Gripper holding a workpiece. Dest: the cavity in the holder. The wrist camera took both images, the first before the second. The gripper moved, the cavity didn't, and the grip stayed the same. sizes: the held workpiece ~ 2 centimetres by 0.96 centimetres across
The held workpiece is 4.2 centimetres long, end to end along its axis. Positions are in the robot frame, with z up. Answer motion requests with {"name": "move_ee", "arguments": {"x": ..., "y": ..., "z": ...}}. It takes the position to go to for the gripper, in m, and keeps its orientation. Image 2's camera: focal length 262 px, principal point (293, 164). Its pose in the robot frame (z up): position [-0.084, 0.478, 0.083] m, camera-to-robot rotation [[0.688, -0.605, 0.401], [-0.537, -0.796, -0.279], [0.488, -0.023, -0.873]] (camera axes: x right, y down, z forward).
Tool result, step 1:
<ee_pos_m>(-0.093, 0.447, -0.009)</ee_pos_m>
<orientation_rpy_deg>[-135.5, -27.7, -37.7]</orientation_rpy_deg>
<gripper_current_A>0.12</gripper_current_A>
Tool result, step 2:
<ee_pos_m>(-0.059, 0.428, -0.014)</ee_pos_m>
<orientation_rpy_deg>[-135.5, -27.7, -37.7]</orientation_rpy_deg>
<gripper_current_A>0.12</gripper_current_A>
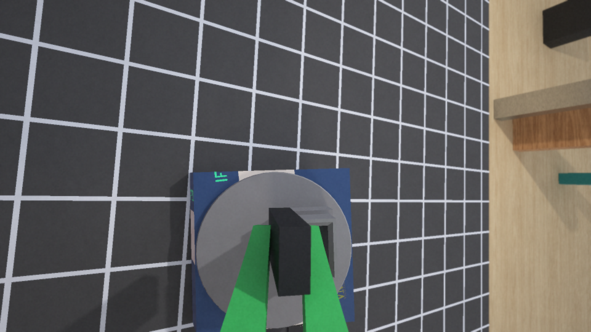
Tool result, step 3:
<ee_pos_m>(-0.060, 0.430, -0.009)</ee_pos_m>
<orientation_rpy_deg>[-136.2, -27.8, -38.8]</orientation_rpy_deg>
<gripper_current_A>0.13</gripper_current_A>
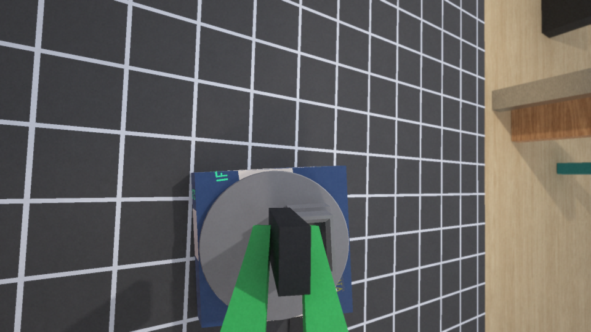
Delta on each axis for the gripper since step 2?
(-0.001, 0.002, 0.005)
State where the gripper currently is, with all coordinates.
(-0.060, 0.430, -0.009)
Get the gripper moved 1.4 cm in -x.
{"name": "move_ee", "arguments": {"x": -0.074, "y": 0.430, "z": -0.009}}
